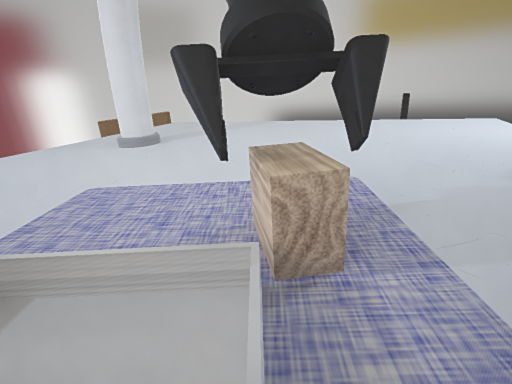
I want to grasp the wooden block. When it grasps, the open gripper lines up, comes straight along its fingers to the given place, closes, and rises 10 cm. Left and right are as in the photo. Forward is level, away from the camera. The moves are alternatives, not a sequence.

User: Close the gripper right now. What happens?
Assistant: It slips out as the fingers close.

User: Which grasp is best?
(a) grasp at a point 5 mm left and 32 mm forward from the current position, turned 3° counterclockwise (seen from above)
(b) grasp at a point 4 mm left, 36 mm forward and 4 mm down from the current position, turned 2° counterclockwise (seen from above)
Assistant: (b)

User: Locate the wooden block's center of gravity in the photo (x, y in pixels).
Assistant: (290, 201)

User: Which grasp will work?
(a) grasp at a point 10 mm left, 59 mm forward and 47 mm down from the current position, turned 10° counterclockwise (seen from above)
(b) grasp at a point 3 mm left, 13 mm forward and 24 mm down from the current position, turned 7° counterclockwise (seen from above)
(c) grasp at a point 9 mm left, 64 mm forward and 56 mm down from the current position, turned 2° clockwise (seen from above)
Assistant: (b)

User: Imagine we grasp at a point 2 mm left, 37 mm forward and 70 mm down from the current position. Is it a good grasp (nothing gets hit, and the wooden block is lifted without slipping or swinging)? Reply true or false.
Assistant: false

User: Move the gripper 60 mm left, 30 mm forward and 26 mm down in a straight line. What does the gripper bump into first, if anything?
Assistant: The wooden block
